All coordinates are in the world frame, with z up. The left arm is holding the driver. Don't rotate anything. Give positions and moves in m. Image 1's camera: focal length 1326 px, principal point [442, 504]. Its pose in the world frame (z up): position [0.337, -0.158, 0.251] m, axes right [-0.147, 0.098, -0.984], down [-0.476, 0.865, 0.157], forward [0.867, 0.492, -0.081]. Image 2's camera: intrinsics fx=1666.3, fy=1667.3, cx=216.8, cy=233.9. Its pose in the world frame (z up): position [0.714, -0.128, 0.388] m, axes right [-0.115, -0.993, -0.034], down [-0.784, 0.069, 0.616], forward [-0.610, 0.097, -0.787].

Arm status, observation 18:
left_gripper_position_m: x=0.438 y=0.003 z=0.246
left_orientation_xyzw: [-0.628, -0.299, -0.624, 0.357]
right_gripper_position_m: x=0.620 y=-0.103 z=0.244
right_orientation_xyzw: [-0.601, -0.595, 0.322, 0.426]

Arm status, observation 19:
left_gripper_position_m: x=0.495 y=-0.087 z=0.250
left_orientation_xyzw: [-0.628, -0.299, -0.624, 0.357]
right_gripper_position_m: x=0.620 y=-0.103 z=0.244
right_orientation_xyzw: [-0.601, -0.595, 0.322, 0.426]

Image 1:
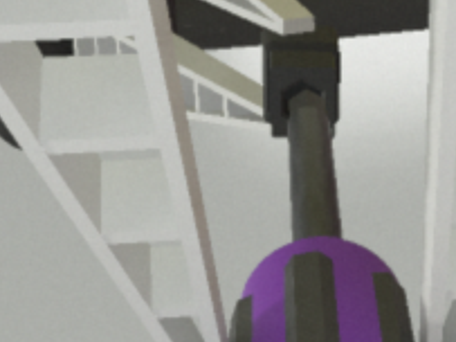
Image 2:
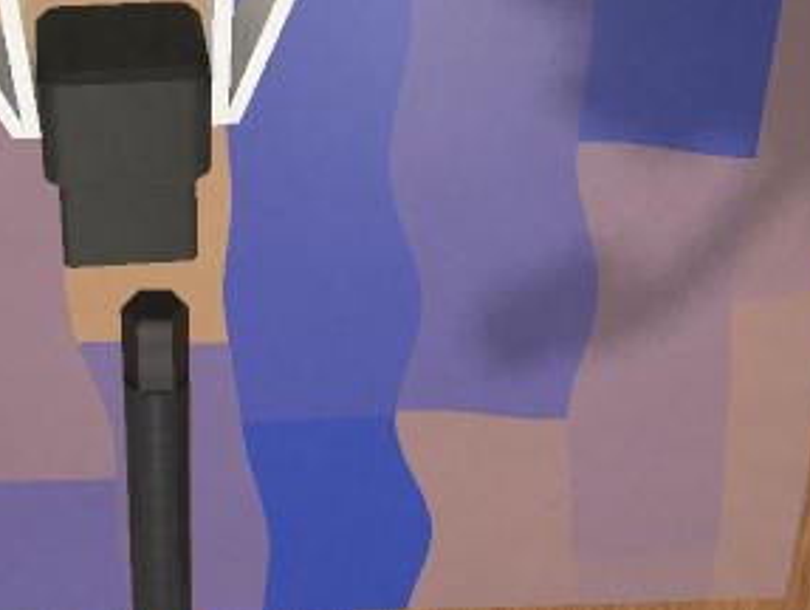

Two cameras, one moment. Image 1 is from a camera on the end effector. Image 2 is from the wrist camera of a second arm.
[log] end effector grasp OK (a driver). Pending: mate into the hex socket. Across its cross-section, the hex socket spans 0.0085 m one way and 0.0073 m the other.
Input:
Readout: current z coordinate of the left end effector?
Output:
0.250 m
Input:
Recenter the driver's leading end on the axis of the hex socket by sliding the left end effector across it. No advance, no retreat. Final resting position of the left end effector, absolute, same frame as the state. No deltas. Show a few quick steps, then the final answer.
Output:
Now at x=0.495 y=-0.087 z=0.250
Move by x=0.000 y=0.003 z=0.001
x: 0.495 + 0.000 = 0.495
y: -0.087 + 0.003 = -0.084
z: 0.250 + 0.001 = 0.251
Answer: x=0.495 y=-0.084 z=0.251
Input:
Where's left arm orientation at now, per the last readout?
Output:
[-0.628, -0.299, -0.624, 0.357]
